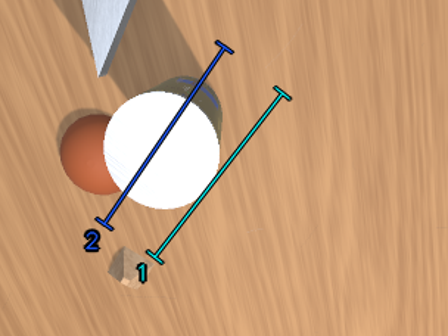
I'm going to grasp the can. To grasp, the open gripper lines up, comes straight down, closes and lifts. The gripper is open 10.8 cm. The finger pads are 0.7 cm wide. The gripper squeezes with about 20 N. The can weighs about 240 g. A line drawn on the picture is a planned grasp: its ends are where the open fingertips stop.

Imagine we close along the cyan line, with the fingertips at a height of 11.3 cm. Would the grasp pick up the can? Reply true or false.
false
